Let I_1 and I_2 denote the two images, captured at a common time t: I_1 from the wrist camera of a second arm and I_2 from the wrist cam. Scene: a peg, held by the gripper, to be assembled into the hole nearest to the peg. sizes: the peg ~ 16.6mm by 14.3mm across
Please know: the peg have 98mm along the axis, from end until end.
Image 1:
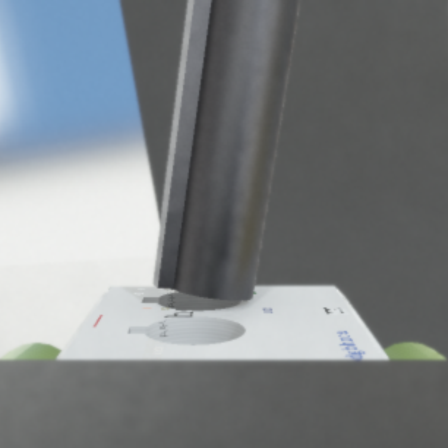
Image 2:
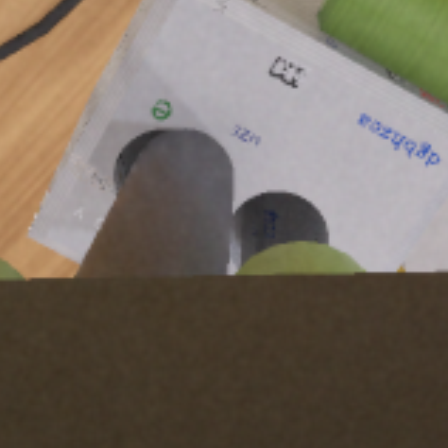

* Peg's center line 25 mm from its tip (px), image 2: (173, 213)
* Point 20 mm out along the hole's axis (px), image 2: (153, 228)
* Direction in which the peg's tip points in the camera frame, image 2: [0.12, -0.22, 0.97]
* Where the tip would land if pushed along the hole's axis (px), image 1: (210, 302)
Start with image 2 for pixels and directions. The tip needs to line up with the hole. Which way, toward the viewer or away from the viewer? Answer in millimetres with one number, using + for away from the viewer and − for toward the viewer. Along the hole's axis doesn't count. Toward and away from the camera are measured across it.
1.2
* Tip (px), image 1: (210, 291)
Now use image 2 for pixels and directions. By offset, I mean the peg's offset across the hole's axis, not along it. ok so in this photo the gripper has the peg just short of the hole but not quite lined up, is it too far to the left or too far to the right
too far to the right
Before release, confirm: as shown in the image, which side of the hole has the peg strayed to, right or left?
Right
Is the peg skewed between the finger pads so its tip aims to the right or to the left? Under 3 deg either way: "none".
Right
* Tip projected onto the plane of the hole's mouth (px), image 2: (184, 174)
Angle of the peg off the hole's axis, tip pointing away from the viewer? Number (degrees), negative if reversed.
9
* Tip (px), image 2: (183, 178)
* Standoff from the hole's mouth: 2.0 mm
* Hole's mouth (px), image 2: (164, 178)
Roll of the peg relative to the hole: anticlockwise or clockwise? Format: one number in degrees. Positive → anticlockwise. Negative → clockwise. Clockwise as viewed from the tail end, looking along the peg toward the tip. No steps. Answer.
18
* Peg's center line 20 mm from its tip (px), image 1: (228, 168)
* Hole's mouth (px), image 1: (199, 300)
